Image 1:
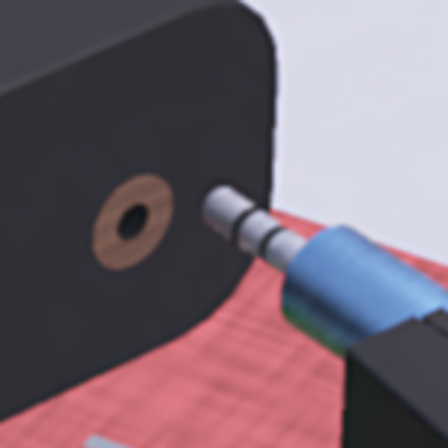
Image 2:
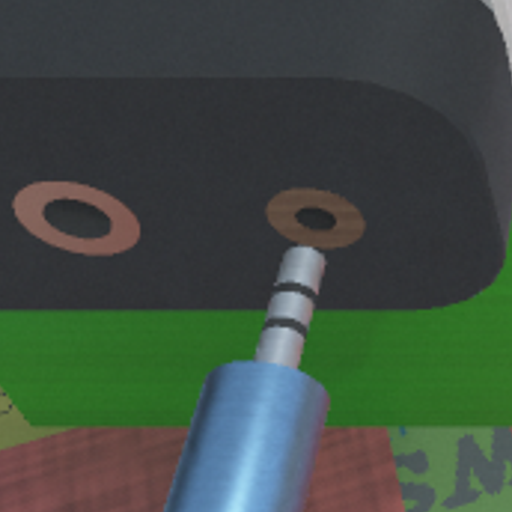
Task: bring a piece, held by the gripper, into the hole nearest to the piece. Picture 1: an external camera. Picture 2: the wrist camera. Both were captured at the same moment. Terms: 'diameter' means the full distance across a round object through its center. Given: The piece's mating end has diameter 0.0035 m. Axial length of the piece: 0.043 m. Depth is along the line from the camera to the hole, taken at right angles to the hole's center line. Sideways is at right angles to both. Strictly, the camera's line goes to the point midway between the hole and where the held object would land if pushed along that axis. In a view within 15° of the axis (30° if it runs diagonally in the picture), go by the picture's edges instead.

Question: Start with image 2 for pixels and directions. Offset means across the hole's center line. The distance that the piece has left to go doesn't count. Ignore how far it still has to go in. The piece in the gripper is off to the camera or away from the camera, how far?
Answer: To the camera, 5.6 mm.
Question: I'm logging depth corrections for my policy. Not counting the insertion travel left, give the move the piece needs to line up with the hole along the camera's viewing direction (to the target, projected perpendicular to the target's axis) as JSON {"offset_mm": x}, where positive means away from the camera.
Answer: {"offset_mm": 5.6}
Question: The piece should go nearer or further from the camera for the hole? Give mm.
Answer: Further, 5.6 mm.
